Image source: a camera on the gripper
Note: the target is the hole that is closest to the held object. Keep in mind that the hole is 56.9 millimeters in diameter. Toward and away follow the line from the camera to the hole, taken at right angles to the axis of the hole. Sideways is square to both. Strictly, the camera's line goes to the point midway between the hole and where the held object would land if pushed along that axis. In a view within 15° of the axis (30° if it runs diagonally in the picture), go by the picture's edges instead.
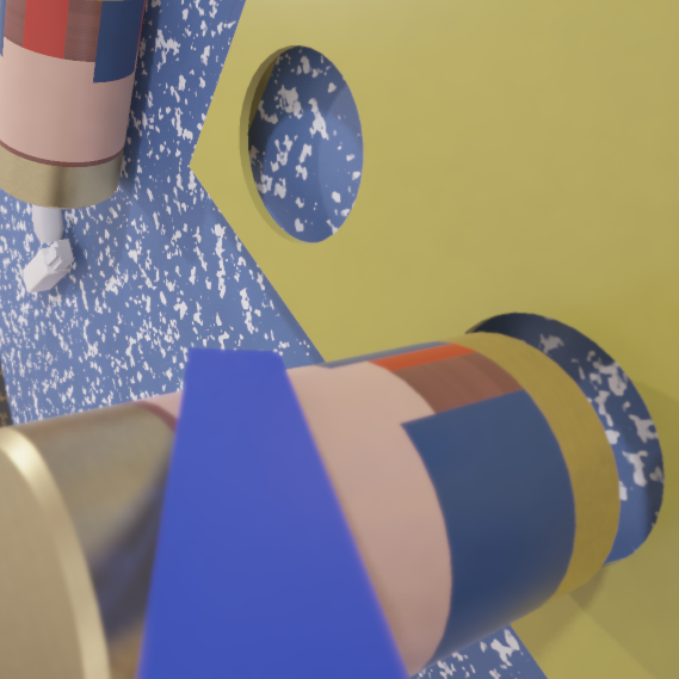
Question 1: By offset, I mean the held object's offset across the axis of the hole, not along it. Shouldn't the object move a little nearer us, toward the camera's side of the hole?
No

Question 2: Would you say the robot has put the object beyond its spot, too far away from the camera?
No

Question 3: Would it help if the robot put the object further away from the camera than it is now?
Yes

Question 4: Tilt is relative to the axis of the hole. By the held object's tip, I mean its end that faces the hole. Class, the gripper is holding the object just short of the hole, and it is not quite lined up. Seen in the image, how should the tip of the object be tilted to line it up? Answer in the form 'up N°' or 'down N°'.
up 3°

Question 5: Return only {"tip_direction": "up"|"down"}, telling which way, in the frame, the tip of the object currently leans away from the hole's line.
{"tip_direction": "down"}

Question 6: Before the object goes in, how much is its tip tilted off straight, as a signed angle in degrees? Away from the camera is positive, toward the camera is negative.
+2°

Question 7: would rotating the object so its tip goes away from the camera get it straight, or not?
no

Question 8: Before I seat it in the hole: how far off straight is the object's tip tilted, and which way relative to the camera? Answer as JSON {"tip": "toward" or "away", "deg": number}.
{"tip": "away", "deg": 2}

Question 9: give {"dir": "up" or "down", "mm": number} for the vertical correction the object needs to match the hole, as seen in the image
{"dir": "up", "mm": 1}
